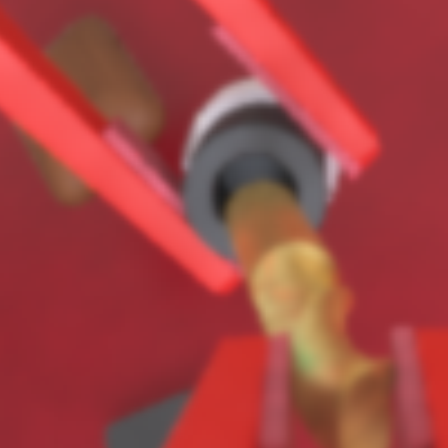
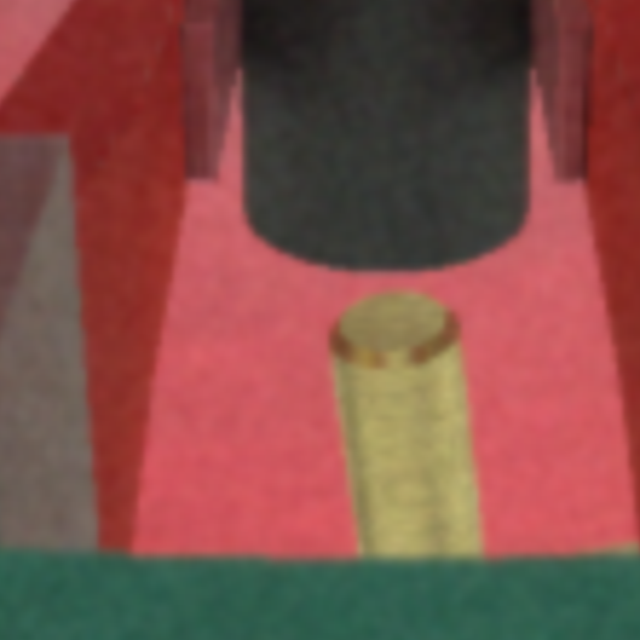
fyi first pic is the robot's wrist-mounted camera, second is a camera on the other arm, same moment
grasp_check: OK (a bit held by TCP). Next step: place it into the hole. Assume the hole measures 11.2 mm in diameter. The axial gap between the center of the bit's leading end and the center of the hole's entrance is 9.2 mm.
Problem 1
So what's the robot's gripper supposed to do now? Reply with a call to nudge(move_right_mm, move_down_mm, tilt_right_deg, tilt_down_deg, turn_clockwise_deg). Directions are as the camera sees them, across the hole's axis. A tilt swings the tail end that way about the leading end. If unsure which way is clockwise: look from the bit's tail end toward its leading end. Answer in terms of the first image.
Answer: nudge(-1.3, -0.7, -8, 0, 0)

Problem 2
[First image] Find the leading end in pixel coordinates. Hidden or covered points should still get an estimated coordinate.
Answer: [262, 216]

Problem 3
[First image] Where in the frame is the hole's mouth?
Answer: [254, 196]

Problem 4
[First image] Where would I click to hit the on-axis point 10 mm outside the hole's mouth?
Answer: [251, 212]

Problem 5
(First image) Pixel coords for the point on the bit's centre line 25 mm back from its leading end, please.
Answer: [285, 264]

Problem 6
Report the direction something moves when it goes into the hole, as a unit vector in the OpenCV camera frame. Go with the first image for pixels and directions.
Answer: [0.03, -0.28, 0.96]

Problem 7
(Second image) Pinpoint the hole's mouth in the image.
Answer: [386, 213]

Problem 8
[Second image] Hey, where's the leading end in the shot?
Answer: [392, 320]

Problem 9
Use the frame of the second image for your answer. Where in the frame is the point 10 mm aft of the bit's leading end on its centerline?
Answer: [406, 430]

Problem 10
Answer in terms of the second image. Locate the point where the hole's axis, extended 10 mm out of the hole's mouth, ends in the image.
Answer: [386, 340]

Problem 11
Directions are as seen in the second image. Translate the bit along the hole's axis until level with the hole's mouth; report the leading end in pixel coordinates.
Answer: [392, 204]

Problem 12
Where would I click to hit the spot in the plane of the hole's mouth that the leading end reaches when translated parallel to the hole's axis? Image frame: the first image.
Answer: [264, 201]

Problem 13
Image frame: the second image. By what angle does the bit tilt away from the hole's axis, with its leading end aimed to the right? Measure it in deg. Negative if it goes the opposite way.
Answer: -5.9

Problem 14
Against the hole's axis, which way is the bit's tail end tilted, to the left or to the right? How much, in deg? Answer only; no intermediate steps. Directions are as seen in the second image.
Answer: right, 5.9°
